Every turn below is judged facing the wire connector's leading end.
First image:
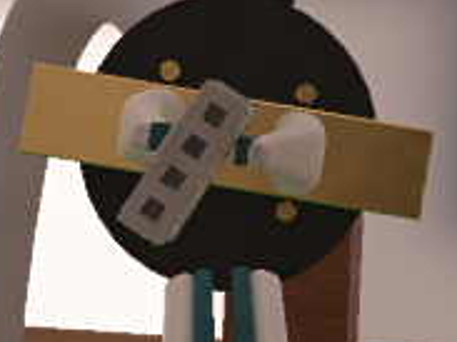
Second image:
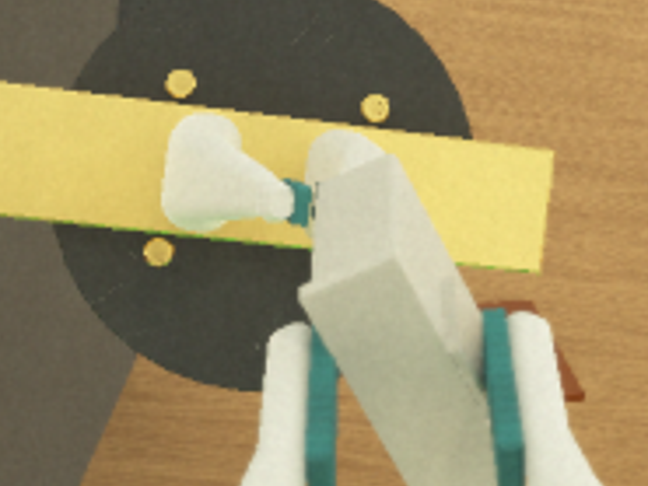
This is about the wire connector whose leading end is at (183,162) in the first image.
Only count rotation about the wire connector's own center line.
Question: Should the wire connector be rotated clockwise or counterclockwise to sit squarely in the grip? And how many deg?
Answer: 23.3° counterclockwise
